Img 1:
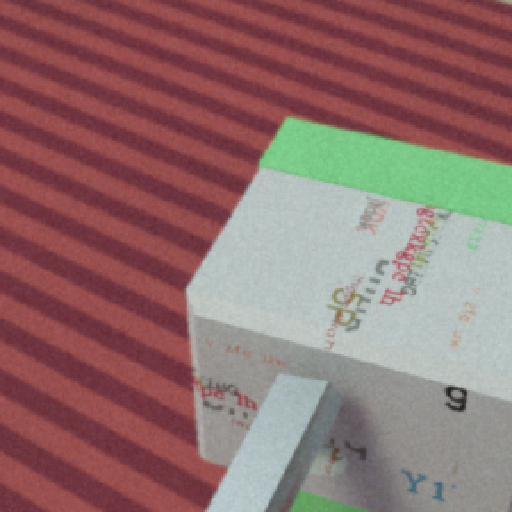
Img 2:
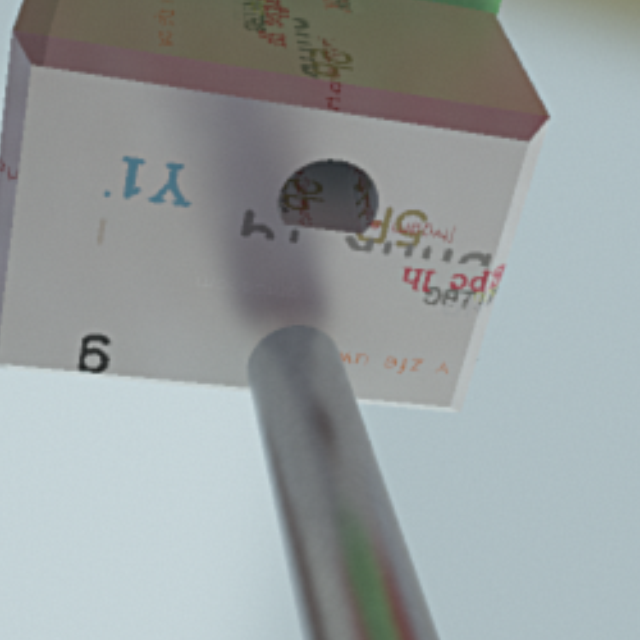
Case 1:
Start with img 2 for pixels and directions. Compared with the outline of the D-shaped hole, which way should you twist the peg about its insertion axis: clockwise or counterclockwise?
Twist it clockwise.
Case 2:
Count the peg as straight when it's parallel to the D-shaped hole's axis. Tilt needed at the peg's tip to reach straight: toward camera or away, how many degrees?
Toward, 7°
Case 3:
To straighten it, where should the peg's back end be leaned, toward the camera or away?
It should be leaned away from the camera.
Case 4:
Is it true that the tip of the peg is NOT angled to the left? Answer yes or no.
no
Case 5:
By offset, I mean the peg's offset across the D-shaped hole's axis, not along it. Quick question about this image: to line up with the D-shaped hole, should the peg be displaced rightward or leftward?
It should be displaced rightward.
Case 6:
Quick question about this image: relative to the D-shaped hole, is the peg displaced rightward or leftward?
It's displaced leftward.
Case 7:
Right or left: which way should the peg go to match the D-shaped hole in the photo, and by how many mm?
Right, 4.3 mm
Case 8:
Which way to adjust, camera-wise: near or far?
Near.
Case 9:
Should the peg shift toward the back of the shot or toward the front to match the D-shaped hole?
Toward the front
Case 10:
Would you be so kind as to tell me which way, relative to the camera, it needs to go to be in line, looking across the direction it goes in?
Toward the camera
